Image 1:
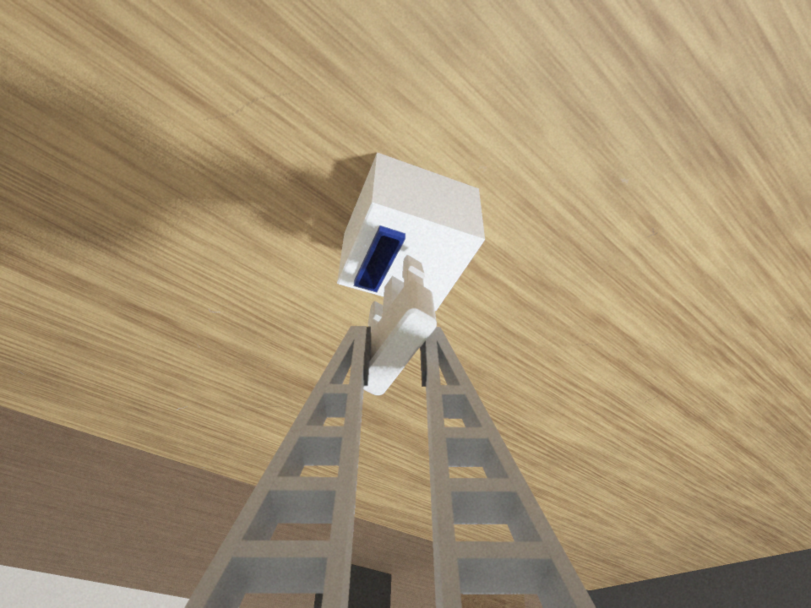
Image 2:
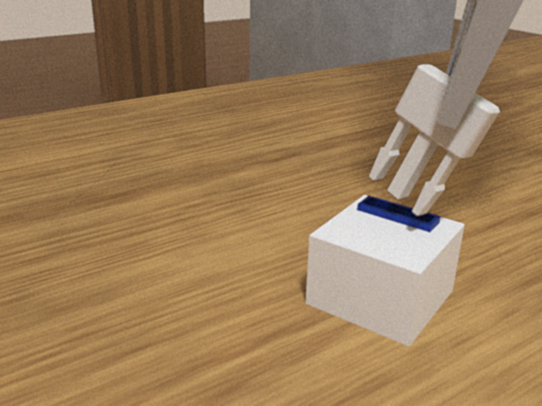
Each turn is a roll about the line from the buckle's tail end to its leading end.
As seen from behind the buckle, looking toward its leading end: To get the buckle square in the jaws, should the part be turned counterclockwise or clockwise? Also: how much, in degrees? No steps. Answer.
32° counterclockwise

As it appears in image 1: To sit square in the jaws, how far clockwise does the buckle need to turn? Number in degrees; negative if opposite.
-32

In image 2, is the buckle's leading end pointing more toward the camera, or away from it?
away

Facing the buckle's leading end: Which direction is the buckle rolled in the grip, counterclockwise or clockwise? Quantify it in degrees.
32° counterclockwise

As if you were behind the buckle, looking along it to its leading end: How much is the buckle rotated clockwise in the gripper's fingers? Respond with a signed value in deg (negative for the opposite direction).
+32
